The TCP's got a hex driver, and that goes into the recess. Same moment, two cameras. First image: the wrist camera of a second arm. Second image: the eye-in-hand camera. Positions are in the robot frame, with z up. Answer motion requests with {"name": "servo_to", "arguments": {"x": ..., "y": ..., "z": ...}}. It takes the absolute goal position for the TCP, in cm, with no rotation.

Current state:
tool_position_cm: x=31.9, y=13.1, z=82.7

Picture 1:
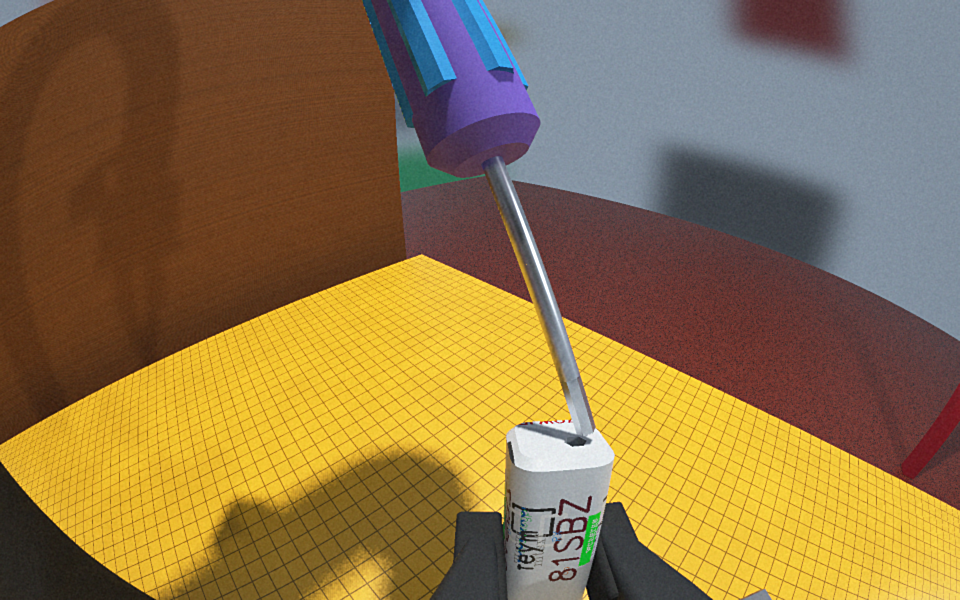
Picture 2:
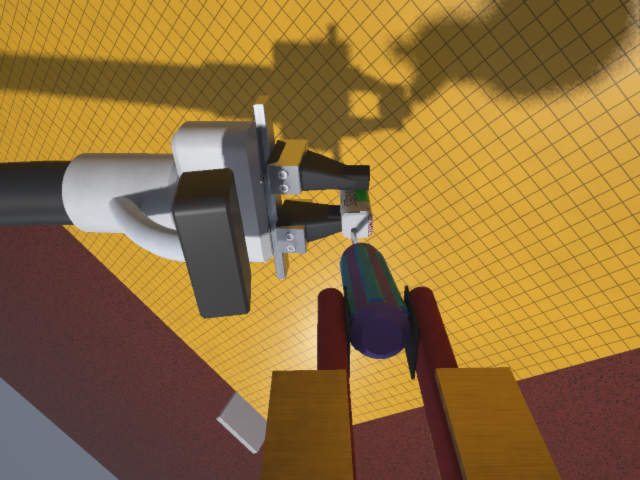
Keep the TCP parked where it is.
{"name": "servo_to", "arguments": {"x": 31.9, "y": 13.1, "z": 82.7}}
